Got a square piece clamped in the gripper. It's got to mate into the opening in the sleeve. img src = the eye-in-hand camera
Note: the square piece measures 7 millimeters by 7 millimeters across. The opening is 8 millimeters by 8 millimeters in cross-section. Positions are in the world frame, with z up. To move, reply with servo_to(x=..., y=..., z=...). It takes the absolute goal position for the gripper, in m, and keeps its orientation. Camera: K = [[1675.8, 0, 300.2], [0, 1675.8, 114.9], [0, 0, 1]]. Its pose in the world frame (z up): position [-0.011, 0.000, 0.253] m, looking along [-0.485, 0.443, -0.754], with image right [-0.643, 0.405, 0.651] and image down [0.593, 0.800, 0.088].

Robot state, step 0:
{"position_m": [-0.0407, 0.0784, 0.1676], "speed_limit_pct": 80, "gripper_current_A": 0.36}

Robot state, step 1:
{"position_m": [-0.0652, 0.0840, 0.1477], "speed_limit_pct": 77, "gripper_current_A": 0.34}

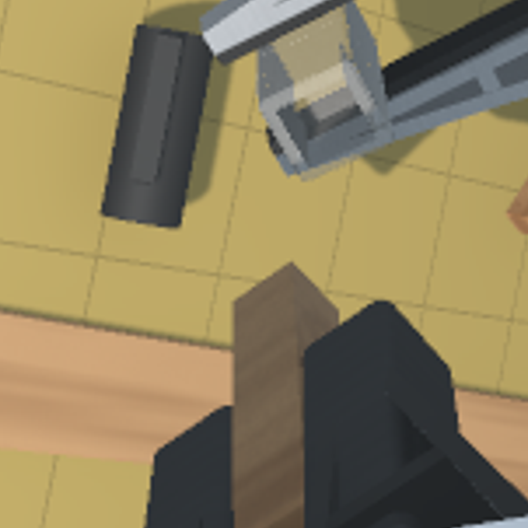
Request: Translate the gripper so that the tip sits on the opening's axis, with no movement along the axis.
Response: servo_to(x=-0.0702, y=0.0811, z=0.1524)
